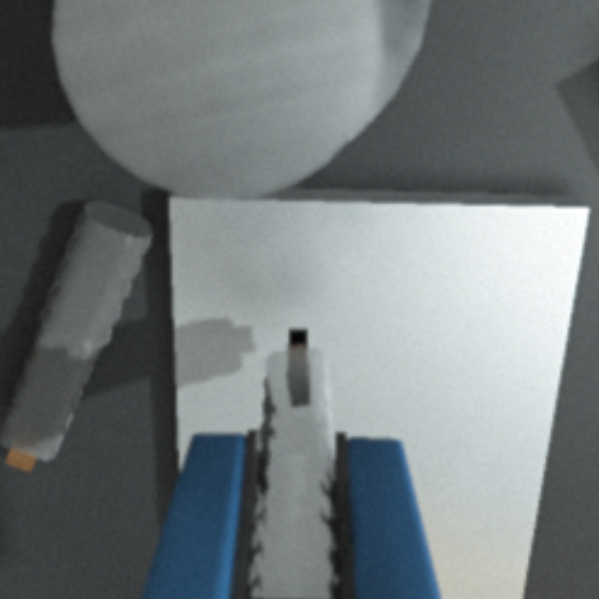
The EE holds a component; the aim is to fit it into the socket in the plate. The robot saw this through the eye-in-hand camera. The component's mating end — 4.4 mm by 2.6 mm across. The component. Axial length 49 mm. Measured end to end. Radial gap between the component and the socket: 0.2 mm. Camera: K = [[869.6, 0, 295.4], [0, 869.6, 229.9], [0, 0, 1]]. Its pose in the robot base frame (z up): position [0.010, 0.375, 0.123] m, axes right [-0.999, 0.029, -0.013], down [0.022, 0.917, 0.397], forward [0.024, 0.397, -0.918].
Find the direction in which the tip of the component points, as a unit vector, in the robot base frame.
[-0.01, 0.00, -1.00]
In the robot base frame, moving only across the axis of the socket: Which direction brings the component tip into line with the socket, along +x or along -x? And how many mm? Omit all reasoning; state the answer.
+x, 0.4 mm
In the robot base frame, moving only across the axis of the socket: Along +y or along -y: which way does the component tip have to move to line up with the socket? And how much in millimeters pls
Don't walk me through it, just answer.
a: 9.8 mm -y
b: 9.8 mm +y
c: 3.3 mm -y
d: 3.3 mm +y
d
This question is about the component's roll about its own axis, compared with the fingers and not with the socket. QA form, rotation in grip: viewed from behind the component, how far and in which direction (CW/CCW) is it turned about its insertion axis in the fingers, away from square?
10° CCW
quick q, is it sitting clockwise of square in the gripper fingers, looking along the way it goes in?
no
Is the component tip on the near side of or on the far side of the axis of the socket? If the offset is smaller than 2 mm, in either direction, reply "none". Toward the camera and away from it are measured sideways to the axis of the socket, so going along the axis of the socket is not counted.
Near side
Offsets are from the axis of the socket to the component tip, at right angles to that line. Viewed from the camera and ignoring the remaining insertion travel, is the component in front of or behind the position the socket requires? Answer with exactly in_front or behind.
in_front
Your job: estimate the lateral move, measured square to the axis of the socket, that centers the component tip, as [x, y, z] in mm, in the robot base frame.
[0.4, 3.3, 0.0]
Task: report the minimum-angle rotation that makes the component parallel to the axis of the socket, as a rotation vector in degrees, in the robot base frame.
[0, 0, 0]
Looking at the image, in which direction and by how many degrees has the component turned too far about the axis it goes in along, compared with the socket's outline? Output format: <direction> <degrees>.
counterclockwise 10
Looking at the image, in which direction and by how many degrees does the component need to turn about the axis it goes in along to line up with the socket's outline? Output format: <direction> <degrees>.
clockwise 10
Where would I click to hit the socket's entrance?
(298, 342)
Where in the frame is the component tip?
(299, 357)
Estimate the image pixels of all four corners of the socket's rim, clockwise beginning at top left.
(288, 328), (308, 329), (307, 356), (287, 355)
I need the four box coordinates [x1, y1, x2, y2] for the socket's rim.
[287, 328, 308, 356]
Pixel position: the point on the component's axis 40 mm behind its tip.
(293, 569)
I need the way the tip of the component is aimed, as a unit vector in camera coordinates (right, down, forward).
[0.02, -0.40, 0.92]
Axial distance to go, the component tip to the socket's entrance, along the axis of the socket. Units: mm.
9.7 mm
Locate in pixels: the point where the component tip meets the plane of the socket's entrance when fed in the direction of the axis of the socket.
(300, 324)
